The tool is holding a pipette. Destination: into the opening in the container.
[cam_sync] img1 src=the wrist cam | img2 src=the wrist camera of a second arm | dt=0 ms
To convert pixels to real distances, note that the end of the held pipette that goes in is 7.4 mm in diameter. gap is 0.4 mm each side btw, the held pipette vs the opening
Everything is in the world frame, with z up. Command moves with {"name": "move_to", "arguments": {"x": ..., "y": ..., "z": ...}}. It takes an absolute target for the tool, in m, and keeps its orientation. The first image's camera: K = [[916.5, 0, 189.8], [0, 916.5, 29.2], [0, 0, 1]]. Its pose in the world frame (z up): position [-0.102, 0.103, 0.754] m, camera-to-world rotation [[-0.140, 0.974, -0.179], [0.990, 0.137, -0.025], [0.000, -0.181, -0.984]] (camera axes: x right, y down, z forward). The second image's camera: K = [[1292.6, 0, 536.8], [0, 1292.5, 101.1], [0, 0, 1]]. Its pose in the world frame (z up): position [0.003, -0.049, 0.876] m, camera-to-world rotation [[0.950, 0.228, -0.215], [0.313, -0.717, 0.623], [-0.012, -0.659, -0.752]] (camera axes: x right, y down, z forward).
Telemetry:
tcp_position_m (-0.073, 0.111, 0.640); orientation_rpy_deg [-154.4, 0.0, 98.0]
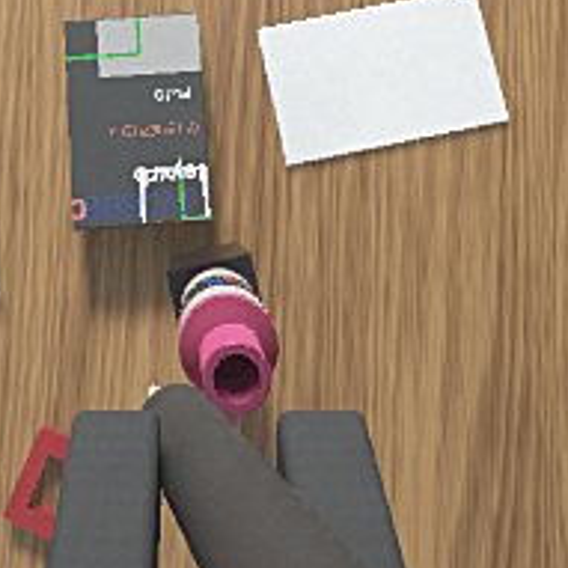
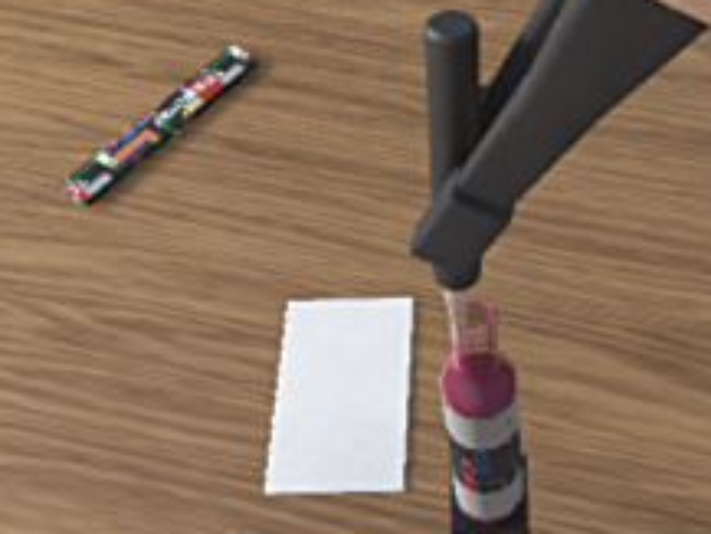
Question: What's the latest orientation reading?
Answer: [-154.4, 0.0, 98.0]
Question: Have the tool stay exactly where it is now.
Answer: {"name": "move_to", "arguments": {"x": -0.073, "y": 0.111, "z": 0.640}}
